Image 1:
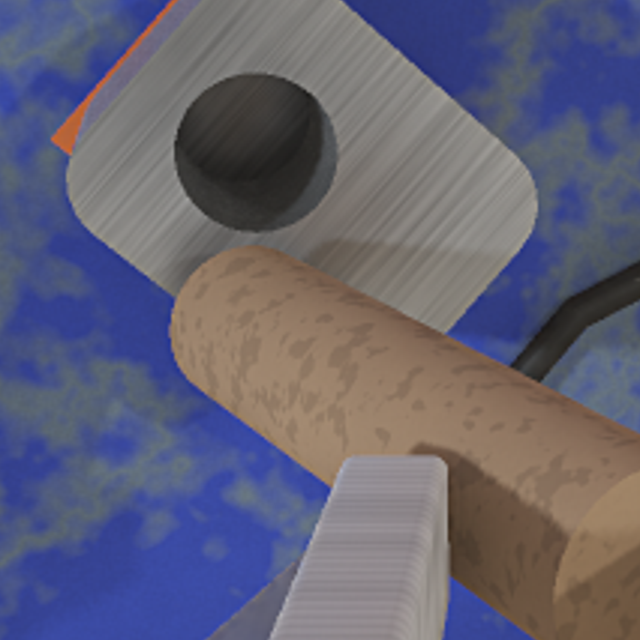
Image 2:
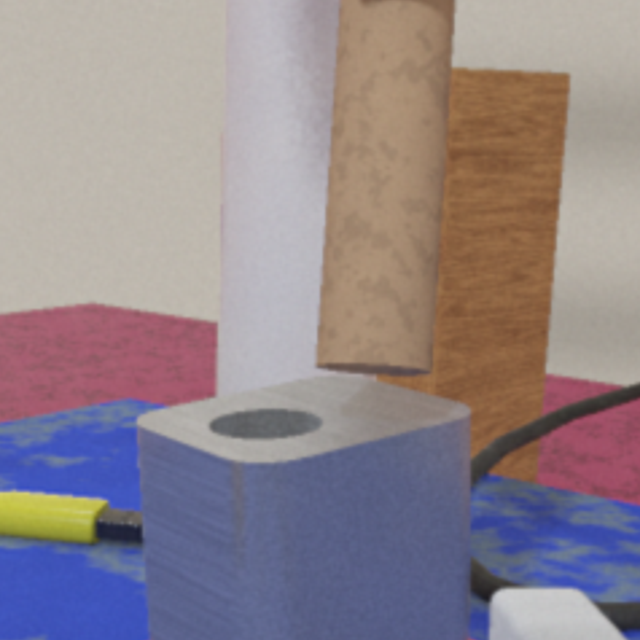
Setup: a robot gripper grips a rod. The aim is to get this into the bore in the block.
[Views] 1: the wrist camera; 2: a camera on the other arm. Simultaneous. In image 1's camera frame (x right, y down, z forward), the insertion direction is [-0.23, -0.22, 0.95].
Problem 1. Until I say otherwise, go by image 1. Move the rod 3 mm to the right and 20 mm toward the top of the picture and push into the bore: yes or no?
No. Swing the rod's tail end 19° to the left and 2° toward the top of the picture, pivoting on its tip. Then make that move, and guide it straight in.
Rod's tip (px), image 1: (247, 323)
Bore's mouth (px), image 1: (256, 153)
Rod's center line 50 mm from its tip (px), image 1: (437, 441)
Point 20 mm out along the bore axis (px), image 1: (266, 177)
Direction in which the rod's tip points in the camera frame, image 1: [-0.54, -0.23, 0.81]
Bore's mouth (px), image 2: (265, 423)
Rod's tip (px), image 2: (373, 369)
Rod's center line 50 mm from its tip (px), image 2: (391, 86)
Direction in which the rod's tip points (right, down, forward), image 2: [-0.07, 1.00, -0.04]
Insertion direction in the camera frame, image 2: [0.05, 0.96, 0.27]
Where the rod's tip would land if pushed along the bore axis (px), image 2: (373, 429)
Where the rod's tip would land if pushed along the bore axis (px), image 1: (243, 303)
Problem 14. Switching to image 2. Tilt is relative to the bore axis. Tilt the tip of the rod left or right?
Right
